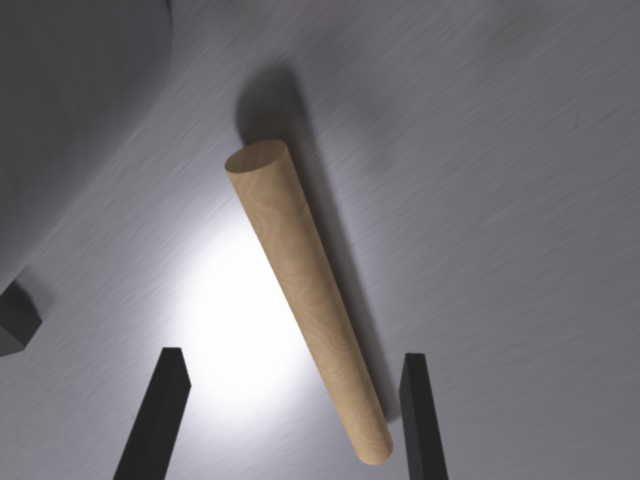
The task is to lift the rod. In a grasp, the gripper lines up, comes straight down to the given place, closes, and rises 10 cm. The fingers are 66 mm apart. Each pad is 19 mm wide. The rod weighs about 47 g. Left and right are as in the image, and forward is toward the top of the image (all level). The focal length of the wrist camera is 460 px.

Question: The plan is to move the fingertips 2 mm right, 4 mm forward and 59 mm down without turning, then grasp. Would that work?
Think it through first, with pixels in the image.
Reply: Open fingertips: [229, 238] and [392, 241]
Their height above the table: 6 mm
Way in: clear.
The fingers overlap it by 16 mm from their tips.
Width at the pads: 27 mm
Once gripped, the pads press on it head-on.
Weight: about 47 g
Center of mass: [330, 338], 56 mm horizontally from the middle of where it's gripped
The pads can hold that.
Answer: Yes

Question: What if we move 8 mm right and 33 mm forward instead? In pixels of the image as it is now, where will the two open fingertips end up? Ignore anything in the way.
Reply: [194, 286] and [444, 291]

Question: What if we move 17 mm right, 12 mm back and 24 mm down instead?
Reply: [257, 332] and [438, 336]

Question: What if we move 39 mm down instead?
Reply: [214, 278] and [389, 282]

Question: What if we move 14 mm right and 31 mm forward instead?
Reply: [217, 293] and [464, 298]

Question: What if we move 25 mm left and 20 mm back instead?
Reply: [123, 400] and [318, 405]

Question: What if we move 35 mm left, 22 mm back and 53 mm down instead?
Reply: [147, 294] and [300, 297]
